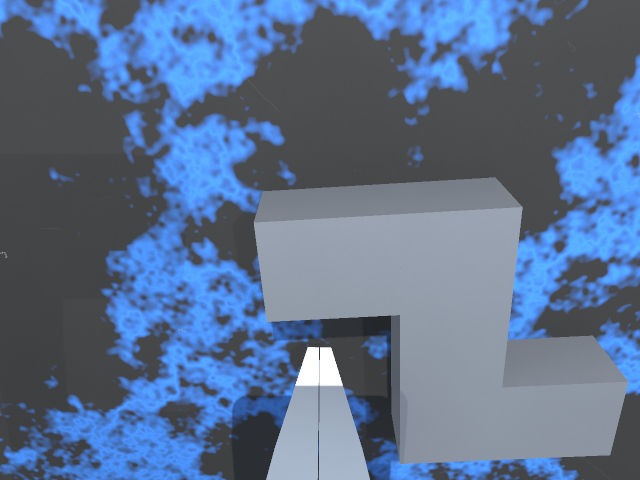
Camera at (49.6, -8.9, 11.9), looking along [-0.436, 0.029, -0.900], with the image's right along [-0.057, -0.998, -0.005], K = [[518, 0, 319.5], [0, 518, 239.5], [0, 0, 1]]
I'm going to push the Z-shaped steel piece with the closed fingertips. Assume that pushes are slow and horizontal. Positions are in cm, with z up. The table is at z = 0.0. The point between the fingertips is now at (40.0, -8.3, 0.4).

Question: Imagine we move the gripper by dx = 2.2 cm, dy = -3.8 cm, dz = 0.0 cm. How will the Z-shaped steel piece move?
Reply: It slides along with almost no turn.

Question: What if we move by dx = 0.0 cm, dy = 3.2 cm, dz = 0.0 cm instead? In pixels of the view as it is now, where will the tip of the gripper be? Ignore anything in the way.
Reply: (207, 375)

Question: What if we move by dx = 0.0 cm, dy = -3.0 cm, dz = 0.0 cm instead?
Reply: (427, 367)

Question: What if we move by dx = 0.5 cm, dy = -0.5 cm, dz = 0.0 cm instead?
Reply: (337, 355)

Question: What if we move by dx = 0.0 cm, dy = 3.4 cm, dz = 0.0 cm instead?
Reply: (199, 375)
